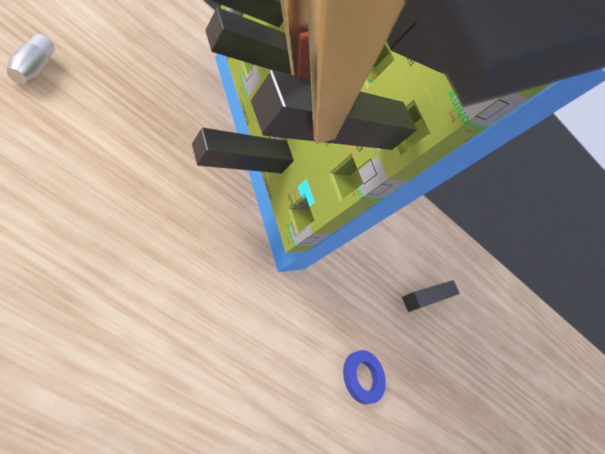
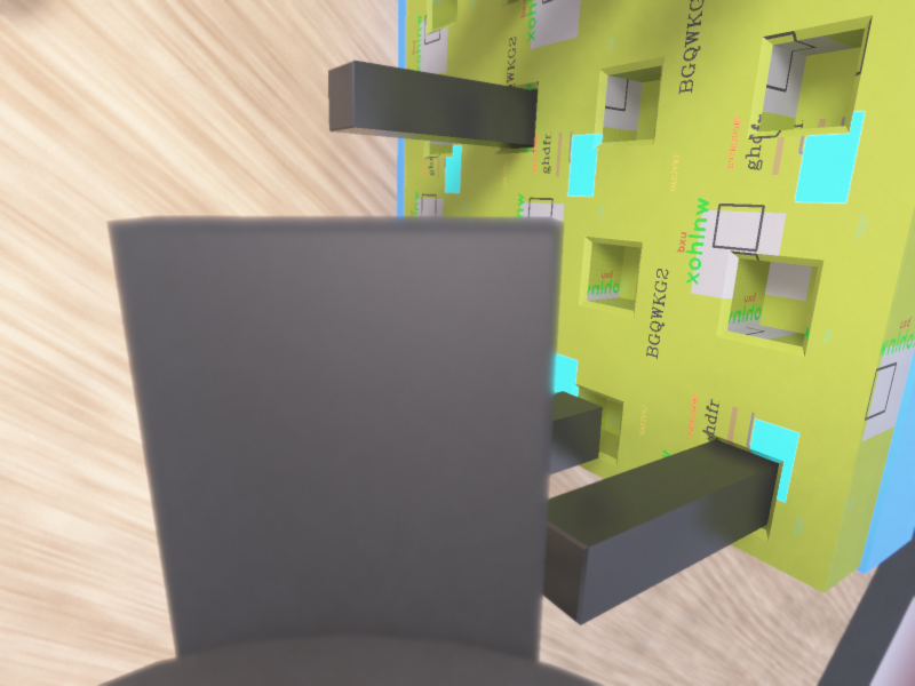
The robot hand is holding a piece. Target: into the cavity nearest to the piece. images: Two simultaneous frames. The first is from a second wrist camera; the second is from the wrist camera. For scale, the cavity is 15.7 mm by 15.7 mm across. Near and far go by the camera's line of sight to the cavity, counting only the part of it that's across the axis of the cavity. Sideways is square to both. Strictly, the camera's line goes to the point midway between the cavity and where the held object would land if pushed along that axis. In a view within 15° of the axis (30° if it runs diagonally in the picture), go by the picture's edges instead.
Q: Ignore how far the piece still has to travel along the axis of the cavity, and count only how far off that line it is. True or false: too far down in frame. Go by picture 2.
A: False
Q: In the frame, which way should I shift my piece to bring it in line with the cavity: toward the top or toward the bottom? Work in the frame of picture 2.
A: bottom
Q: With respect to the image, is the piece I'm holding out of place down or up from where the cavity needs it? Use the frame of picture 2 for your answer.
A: up
